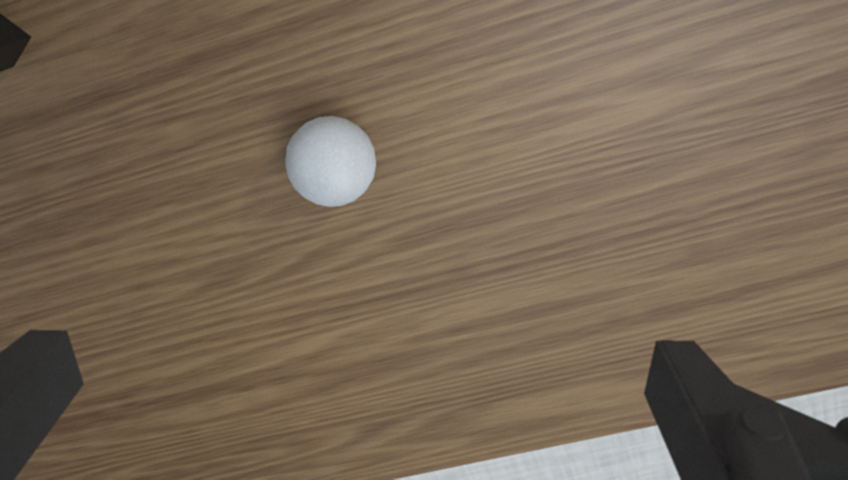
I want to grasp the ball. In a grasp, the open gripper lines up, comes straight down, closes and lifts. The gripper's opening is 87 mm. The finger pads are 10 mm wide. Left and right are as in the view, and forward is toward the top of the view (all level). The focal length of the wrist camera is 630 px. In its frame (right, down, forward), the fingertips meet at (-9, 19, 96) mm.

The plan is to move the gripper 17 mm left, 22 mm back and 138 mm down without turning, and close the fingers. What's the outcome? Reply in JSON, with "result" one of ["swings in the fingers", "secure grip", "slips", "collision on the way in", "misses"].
{"result": "secure grip"}

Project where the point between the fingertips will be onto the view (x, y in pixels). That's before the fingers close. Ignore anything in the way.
(356, 163)

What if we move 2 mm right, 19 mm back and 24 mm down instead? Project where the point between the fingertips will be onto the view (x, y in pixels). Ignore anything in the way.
(389, 358)

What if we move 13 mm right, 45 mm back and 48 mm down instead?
(442, 381)
